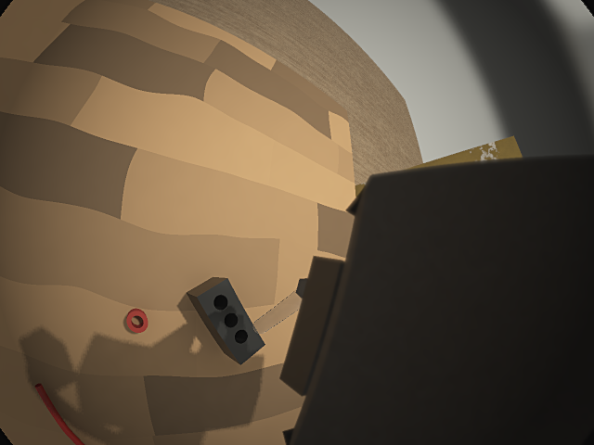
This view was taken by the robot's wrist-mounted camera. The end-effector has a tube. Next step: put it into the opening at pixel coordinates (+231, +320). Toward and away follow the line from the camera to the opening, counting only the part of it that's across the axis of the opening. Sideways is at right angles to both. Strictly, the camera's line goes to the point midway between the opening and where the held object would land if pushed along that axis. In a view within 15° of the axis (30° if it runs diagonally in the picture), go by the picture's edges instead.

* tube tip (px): (258, 327)
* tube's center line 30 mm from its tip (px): (287, 306)
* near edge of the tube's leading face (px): (252, 326)
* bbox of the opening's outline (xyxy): [224, 313, 238, 327]
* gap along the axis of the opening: 23 mm
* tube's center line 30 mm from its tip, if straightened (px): (289, 338)
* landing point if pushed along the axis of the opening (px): (241, 321)
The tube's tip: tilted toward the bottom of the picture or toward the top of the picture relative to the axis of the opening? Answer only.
down
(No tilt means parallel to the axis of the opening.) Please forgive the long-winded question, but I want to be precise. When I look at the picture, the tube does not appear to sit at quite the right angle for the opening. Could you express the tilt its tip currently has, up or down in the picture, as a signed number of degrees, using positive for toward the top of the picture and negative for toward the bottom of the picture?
-32°
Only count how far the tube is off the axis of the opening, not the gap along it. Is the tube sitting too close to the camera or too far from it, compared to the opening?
Too far
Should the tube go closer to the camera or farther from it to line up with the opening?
Closer
